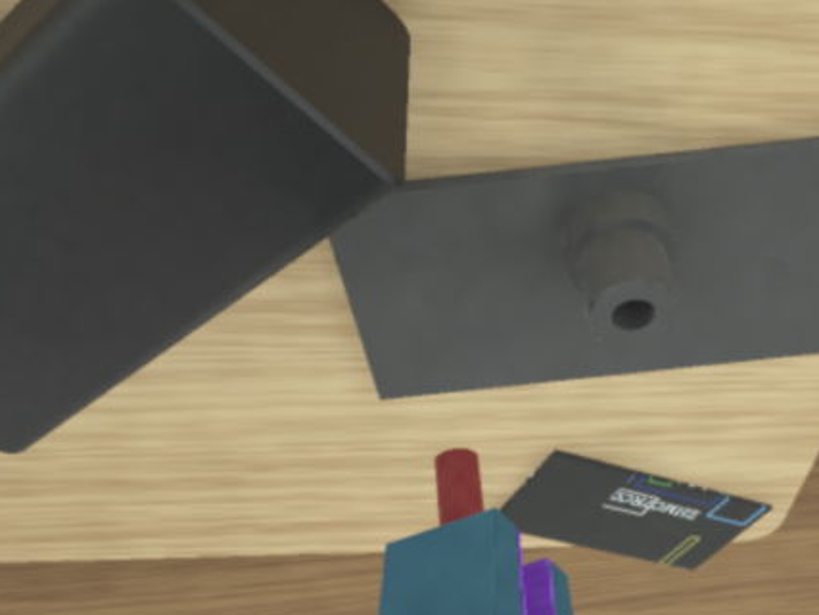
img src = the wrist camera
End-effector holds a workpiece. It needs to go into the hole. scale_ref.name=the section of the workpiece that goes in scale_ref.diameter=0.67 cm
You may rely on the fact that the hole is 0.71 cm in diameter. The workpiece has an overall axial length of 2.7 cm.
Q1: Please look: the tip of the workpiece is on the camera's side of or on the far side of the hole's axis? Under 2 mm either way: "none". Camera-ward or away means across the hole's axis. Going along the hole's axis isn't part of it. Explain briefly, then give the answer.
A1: Tip at (456, 458), hole at (633, 315)
Gap along the axis ≈ 17.0 mm
Pushed straight in, it lands at (454, 372)
Its miss has a component of 37.1 px away from the camera
Scale that way ≈ 4.07 px/mm
Offset = 37.1 / 4.07 = 9.1 mm
So: Far side
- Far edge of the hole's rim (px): (633, 330)
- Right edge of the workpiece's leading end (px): (478, 455)
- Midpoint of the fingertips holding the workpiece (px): (480, 561)
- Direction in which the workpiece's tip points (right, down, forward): [-0.13, -0.77, 0.62]
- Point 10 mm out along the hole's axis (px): (644, 363)
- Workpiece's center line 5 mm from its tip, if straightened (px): (456, 487)
